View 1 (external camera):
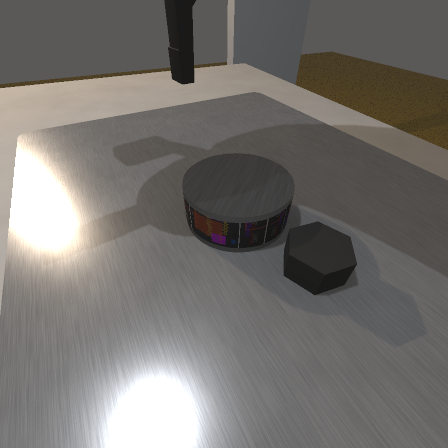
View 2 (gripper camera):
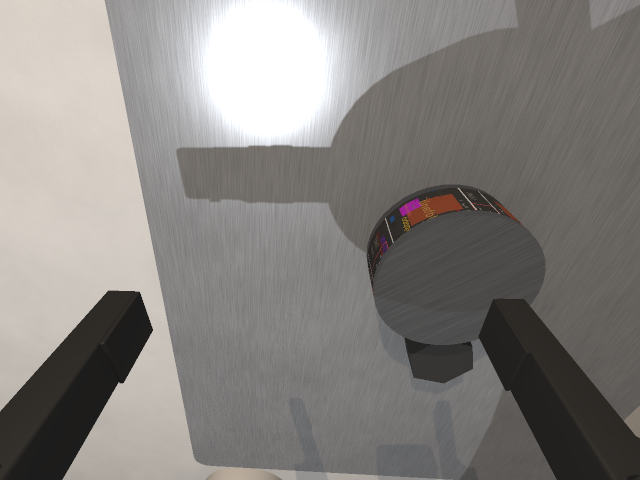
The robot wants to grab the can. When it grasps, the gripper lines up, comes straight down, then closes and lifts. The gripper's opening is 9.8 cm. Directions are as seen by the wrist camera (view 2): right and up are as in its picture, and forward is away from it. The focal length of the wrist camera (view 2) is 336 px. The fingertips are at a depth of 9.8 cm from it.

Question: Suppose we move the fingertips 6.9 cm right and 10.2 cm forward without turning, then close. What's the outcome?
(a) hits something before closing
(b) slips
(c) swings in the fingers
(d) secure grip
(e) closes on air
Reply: d

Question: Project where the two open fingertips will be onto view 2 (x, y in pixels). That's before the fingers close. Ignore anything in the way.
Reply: [351, 274] and [516, 277]

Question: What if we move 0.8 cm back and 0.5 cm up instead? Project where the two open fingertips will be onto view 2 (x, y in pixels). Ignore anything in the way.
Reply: [131, 298] and [500, 306]

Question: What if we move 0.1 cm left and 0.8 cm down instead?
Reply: [145, 340] and [482, 347]

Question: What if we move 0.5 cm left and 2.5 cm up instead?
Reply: [130, 224] and [467, 232]

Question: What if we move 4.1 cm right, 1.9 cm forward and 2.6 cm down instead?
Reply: [293, 374] and [574, 379]

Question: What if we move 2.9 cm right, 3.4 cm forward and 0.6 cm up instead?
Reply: [266, 277] and [515, 282]

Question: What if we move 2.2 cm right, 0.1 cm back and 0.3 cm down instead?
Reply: [222, 323] and [561, 330]

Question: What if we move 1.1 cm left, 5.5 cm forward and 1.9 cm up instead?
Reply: [185, 242] and [401, 247]

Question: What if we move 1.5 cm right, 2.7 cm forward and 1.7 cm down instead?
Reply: [224, 341] and [488, 347]
